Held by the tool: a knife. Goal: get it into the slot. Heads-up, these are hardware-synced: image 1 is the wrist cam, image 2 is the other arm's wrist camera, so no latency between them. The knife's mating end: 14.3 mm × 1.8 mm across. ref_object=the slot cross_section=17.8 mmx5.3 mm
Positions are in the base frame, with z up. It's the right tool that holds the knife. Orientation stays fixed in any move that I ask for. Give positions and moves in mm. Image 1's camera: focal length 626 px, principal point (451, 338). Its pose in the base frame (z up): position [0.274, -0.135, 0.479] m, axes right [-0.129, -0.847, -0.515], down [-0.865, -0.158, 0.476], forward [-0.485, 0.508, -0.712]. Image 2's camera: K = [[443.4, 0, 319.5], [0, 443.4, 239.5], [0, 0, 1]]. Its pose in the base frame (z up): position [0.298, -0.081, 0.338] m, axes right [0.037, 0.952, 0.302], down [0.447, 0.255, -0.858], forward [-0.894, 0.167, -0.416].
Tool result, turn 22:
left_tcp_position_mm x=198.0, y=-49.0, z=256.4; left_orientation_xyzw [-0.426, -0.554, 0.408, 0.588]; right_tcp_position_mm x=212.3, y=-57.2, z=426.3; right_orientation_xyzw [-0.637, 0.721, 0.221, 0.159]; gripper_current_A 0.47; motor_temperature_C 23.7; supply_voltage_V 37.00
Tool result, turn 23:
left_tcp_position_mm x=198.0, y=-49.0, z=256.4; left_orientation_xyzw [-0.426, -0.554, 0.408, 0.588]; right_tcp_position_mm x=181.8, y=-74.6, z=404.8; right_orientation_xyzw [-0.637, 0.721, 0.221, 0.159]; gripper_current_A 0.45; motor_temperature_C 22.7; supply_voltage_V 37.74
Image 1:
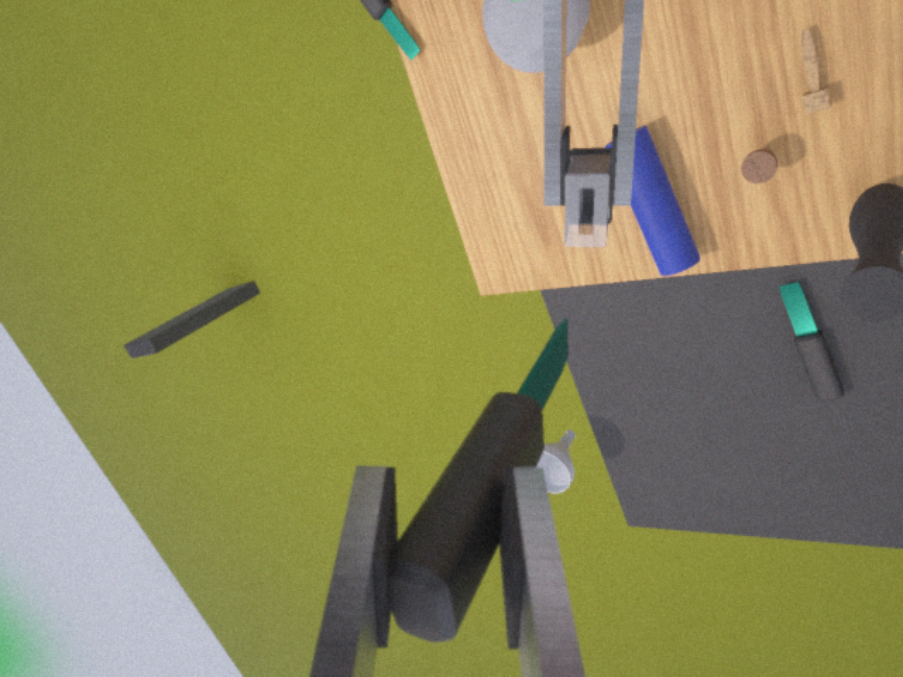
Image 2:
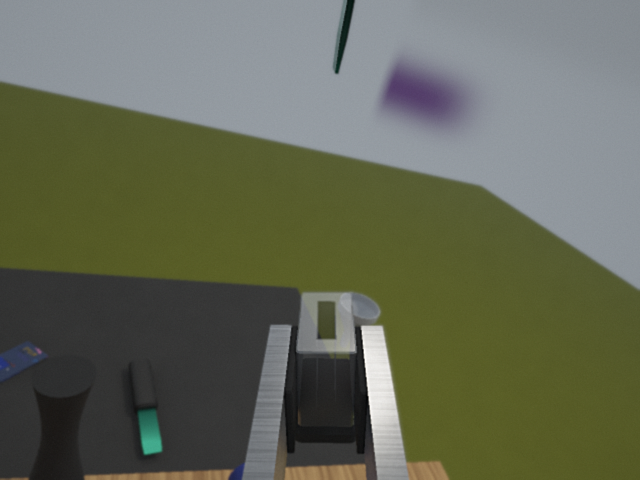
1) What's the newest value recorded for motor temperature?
22.7 C

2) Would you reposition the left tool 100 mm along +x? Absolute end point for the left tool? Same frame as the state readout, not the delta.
x=298.0, y=-49.0, z=256.4

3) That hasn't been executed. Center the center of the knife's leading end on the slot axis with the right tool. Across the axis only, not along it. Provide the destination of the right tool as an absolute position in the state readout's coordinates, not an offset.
x=197.8, y=-77.3, z=404.0
